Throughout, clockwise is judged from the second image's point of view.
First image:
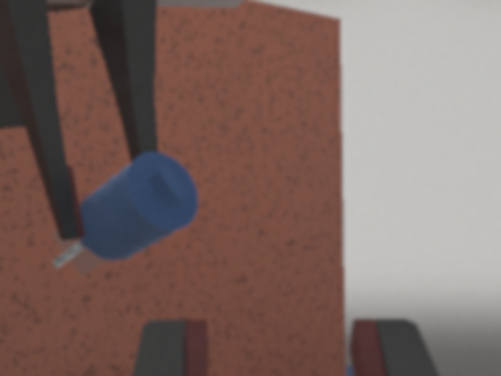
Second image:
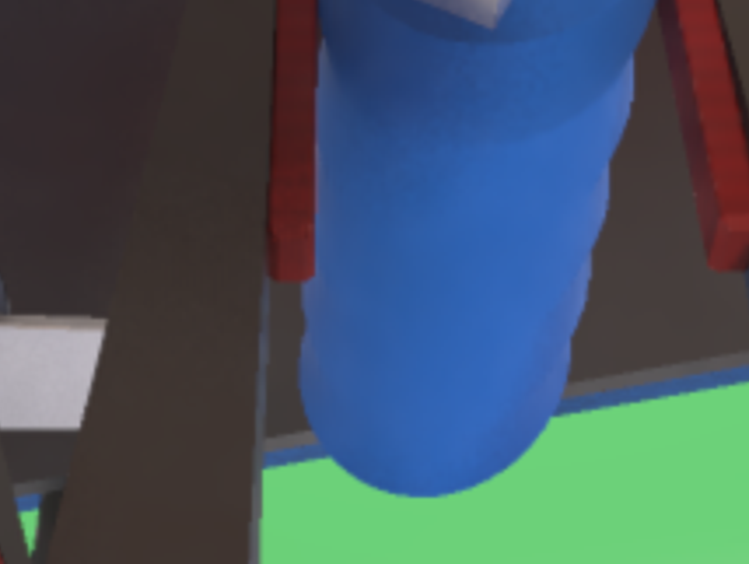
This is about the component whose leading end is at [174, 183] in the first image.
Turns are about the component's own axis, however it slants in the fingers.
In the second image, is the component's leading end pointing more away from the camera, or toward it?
Away

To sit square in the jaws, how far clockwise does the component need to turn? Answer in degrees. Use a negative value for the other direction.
-27.4
